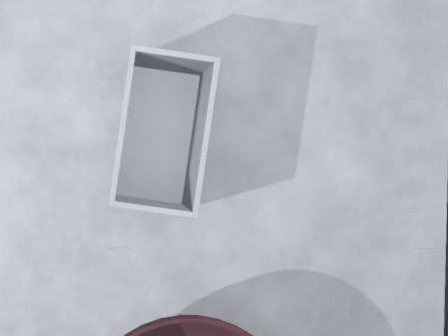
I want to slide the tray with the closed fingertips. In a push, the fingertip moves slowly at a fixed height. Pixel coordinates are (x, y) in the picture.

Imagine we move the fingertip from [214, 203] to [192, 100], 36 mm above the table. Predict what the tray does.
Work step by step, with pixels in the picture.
In the picture, it goes mostly up.
The center of mass is at [159, 134].
The push's line passes right of the center of mass.
Pushing up, right of the center of mass, turns it counterclockwise.
Answer: It slides, and turns counterclockwise by about 10° (seen from above).
